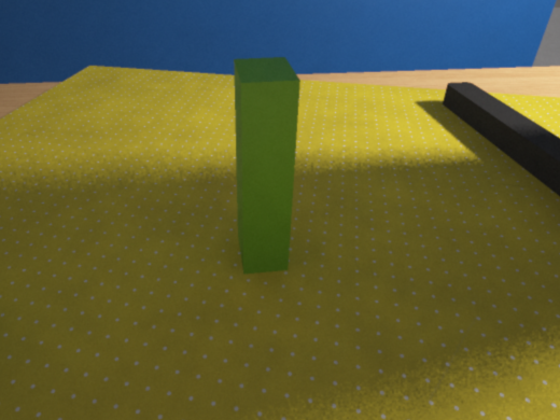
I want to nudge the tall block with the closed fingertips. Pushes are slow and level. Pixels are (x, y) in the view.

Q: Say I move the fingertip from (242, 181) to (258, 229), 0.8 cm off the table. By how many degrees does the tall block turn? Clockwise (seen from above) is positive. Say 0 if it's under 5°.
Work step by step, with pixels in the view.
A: In the view, it goes mostly down.
The center of mass is at (263, 172). Projected to the push's height, it's at (261, 239).
The push's line passes through the center of mass.
Pushing down, through the center of mass, slides it with almost no turn.
Answer: 0
